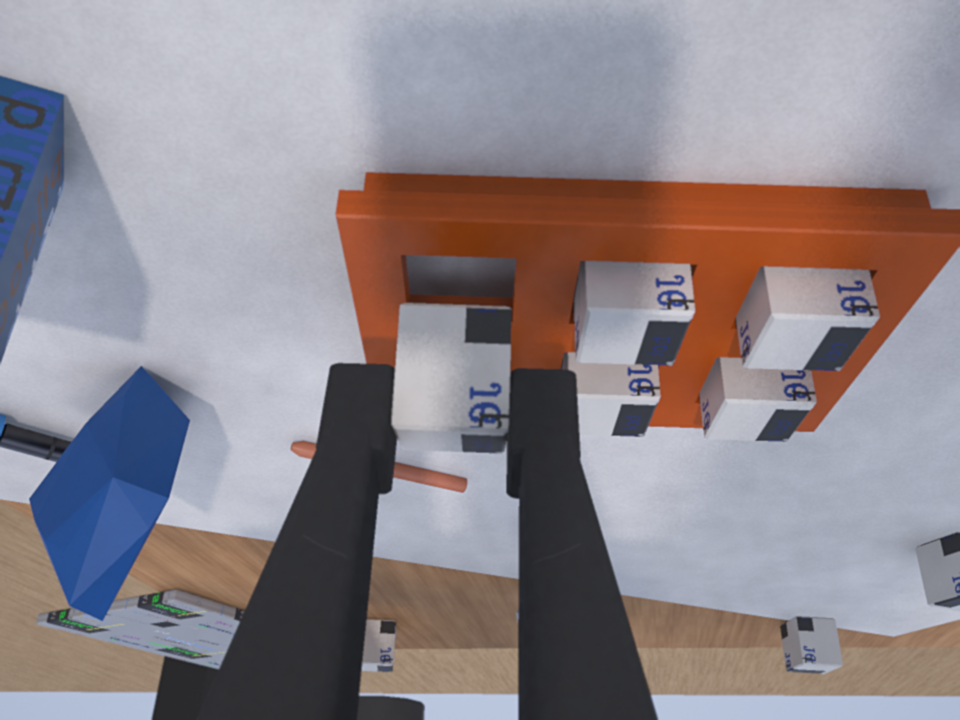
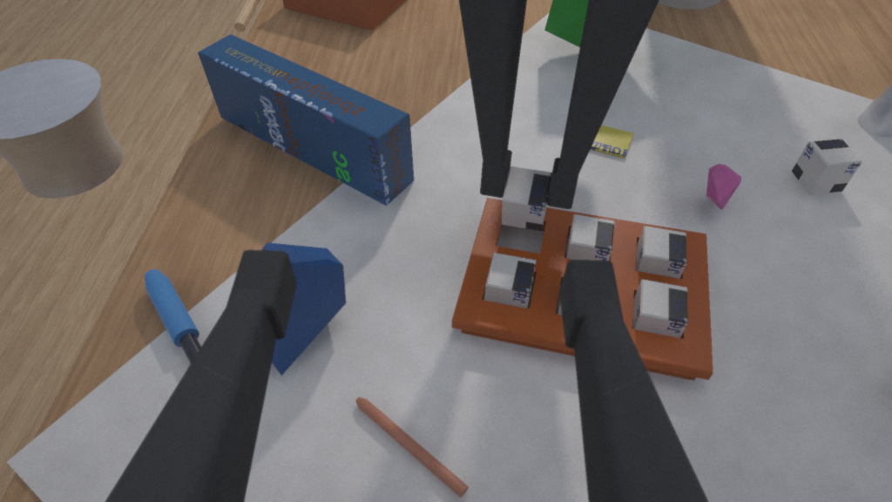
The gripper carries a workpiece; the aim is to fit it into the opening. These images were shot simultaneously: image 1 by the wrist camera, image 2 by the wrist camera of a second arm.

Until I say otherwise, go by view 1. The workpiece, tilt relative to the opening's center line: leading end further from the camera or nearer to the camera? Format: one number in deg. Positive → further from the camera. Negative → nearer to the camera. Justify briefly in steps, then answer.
If it were straight, the workpiece would be seen about 57° from end-on
It's seen about 71° from end-on
Its back end leans 71 - 57 = 14° further from the camera, so its leading end points nearer to the camera
Answer: -14
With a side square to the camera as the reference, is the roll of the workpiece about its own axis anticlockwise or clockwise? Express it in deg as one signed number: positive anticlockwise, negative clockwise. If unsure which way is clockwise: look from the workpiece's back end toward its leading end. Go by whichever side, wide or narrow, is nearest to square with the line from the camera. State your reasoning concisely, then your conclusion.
Across its leading end, its midline runs from (408, 320) to (506, 323)
Square to the camera, that would run from (408, 319) to (506, 324)
So it's rolled about 2° anticlockwise
Answer: 2
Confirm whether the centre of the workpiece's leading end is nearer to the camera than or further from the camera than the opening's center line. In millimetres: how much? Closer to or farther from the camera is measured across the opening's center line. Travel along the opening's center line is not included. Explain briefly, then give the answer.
View 1: leading end at (457, 322), opening at (459, 290)
View 2: leading end at (525, 211), opening at (521, 233)
Let g be the gap along the axis, d the offset away from view 1's camera, and s the offset to the right in view 1
s ≈ -0.1 mm
In view 1 it looks 5.2 mm out along the axis: 0.82 g + 0.57 d = 5.2
In view 2 it looks 9.6 mm out along the axis: 0.68 g - 0.73 d - 0.08 s = 9.6
Solving: g = 9.4 mm, d = -4.4 mm
Answer: nearer, 4.4 mm
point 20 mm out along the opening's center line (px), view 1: (454, 391)
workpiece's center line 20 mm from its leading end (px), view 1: (451, 441)
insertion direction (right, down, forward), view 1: [0.03, -0.86, 0.50]
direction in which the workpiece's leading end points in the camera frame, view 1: [0.04, -0.96, 0.29]
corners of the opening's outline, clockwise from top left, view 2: (503, 214), (546, 221), (540, 253), (495, 245)
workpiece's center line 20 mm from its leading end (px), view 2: (527, 185)
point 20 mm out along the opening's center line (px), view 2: (525, 201)
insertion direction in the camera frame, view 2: [0.01, 0.65, 0.76]
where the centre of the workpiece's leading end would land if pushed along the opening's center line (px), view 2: (523, 226)
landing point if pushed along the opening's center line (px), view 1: (459, 275)
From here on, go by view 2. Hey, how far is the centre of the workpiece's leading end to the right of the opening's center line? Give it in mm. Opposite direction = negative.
0.4
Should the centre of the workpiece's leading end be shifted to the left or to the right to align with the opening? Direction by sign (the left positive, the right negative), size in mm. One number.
0.4
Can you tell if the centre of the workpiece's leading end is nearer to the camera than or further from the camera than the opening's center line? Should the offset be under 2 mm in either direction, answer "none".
further
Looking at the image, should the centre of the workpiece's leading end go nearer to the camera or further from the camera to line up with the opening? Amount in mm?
nearer, 4.4 mm
